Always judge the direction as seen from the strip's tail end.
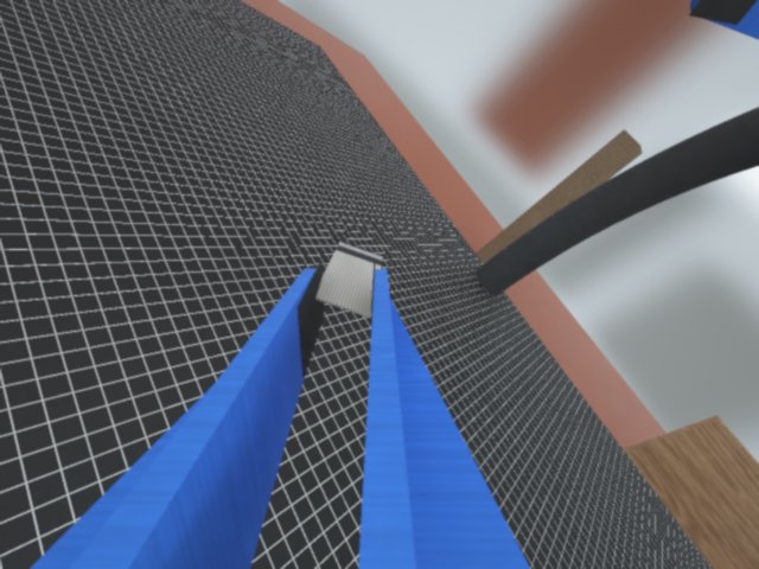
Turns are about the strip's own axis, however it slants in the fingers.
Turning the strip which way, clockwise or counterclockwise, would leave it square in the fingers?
counterclockwise
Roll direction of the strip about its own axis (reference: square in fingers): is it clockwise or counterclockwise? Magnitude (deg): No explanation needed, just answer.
19° clockwise
